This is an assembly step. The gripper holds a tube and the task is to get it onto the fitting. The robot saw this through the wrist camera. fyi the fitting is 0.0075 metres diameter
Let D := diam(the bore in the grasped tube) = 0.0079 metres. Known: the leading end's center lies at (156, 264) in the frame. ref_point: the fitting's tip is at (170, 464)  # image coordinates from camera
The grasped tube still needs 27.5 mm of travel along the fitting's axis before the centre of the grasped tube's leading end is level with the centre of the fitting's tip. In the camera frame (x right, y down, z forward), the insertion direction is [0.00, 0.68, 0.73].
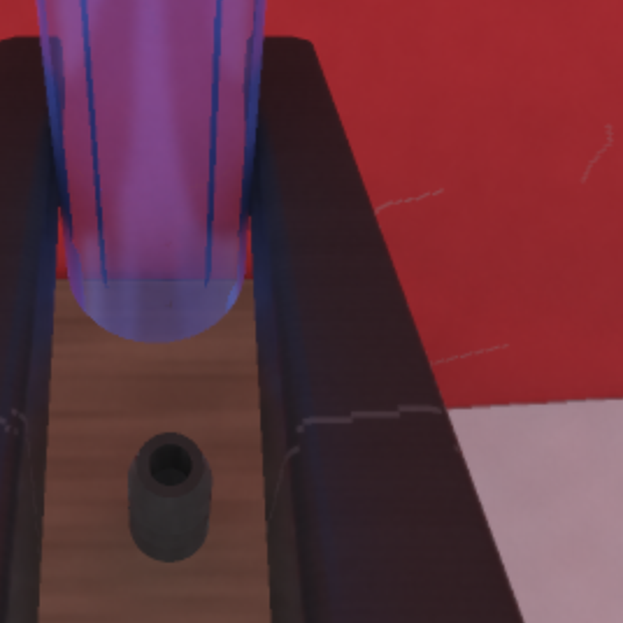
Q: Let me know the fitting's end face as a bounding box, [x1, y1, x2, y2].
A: [136, 432, 203, 497]
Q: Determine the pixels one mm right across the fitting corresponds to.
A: 11.7
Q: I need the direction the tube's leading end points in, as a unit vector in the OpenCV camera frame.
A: [0.01, 0.67, 0.74]
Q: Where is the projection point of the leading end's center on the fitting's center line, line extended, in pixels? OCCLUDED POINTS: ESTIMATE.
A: (173, 295)
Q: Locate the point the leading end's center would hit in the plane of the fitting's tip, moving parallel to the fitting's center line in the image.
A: (156, 436)
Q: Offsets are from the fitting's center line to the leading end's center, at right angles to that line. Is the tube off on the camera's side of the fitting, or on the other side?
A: the other side
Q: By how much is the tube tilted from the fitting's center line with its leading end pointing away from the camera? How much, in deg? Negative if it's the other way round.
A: 1
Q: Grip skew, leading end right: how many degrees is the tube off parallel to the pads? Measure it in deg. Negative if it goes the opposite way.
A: 1
